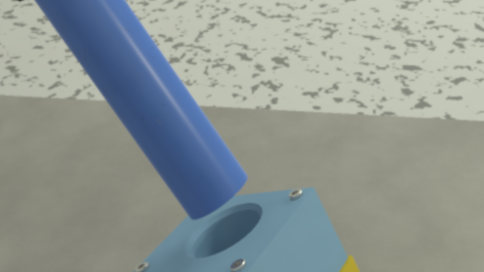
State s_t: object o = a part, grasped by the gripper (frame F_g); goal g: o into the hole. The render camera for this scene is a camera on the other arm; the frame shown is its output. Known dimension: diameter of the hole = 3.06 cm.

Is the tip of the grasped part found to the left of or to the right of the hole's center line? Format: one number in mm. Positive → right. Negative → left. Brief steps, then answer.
Tip at (218, 196), hole at (223, 229)
Gap along the axis ≈ 13.8 mm
Pushed straight in, it lands at (233, 224)
Its miss has a component of 10.8 px right
Scale that way ≈ 2.54 px/mm
Offset = 10.8 / 2.54 = 4.3 mm
Answer: 4.3
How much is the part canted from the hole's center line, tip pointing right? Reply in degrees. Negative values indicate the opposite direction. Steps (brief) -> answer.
Tip at (218, 196)
50 mm back along its center line: (147, 95)
If it were straight, that would be at (162, 88)
The difference has a component of 16.6 px left
At about 2.63 px/mm, that's 16.6 / 2.63 = 6.3 mm
Its back end leans asin(6.3 / 50) = 7° that way, so its tip points right
Answer: 7
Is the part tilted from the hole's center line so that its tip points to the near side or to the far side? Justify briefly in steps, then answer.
If it were straight, the part would be seen about 69° from end-on
It's seen about 75° from end-on
Its back end leans 75 - 69 = 6° to the far side, so its tip points to the near side
Answer: Near side
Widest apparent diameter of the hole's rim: 78 px
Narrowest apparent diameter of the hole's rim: 31 px
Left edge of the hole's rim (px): (190, 249)
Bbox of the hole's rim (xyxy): [189, 205, 257, 254]
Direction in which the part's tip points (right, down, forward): [0.55, 0.83, 0.11]
